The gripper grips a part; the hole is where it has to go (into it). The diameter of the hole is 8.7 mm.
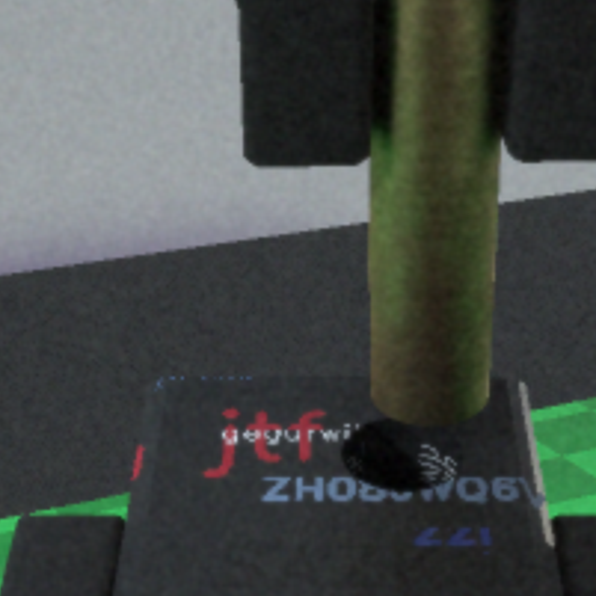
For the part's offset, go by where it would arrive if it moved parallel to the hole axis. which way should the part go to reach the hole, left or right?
left

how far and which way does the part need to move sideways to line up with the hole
1.7 mm left

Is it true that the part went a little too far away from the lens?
Yes

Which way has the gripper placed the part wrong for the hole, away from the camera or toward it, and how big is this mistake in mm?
Away from the camera, 3.2 mm.

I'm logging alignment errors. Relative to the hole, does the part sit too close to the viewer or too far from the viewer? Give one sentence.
It sits too far from the viewer.

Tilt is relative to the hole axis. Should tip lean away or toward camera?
away
